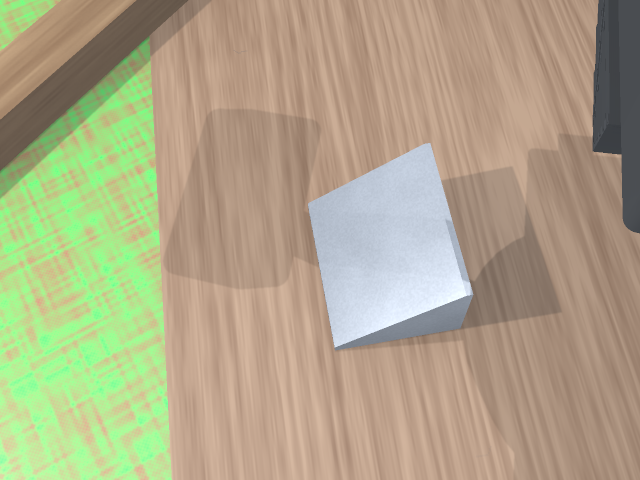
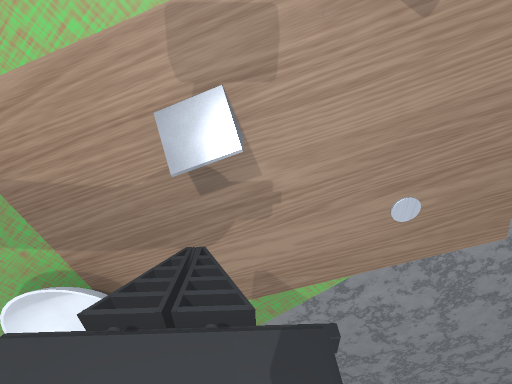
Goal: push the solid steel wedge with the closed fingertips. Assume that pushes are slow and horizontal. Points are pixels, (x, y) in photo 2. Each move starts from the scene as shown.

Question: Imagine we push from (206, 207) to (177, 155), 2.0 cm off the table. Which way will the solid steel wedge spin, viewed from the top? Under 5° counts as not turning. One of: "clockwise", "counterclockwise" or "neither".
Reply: clockwise

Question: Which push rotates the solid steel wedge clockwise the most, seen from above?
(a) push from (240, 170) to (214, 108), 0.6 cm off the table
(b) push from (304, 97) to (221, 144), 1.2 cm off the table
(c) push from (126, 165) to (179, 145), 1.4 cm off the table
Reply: (b)

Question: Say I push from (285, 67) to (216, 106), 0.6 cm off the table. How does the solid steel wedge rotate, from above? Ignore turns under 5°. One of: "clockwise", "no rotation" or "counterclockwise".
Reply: counterclockwise

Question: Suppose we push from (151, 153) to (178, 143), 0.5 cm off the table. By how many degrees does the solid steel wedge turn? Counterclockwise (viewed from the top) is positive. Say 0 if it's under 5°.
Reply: 0

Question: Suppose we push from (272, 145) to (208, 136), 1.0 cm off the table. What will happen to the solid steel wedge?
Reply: It slides along with almost no turn.
